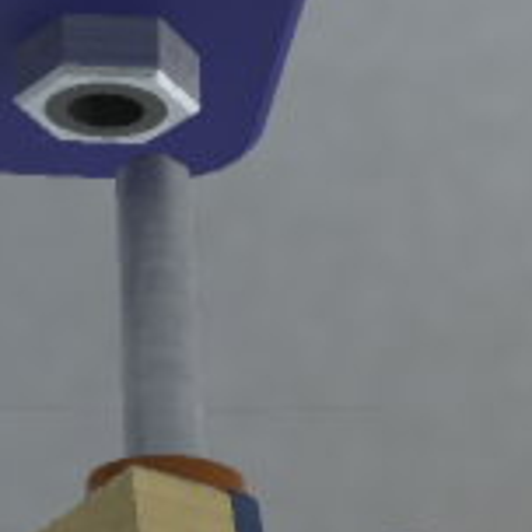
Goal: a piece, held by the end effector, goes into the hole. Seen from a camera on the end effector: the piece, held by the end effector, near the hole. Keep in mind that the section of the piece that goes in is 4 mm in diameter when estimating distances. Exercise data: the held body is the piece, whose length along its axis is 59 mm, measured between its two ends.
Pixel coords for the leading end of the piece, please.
[152, 166]
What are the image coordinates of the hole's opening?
[105, 110]
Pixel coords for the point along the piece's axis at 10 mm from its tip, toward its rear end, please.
[158, 334]
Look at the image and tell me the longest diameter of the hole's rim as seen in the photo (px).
79
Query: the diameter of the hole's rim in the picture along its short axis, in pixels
34
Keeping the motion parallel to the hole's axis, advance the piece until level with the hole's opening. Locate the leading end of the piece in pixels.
[152, 90]
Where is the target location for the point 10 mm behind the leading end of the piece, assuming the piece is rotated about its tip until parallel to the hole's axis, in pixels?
[152, 341]
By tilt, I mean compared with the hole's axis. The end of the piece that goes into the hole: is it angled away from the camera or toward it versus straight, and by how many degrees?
Away from the camera, 6°
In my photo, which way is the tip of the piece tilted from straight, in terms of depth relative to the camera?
Away from the camera
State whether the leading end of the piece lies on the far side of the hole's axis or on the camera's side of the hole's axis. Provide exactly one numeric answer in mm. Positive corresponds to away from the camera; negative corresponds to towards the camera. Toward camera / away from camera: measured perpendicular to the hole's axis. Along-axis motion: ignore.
-2.6
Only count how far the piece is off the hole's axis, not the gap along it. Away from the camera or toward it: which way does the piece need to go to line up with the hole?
away
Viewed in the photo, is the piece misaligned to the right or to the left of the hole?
Right
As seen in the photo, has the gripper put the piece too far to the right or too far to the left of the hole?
It has put it too far to the right.
